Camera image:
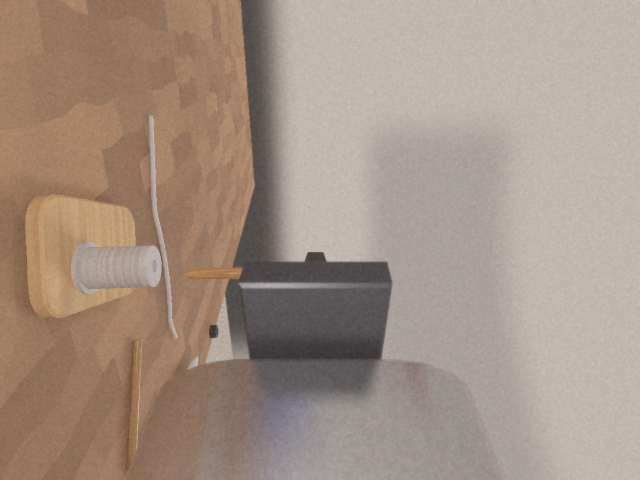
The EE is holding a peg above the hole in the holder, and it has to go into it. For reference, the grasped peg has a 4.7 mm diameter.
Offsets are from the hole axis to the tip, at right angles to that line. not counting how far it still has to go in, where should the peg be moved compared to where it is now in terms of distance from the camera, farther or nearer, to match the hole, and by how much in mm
nearer, 2 mm
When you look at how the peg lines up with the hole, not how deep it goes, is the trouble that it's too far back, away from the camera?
Yes
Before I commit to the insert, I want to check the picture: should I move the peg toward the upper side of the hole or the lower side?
Move it toward the upper side in the picture.
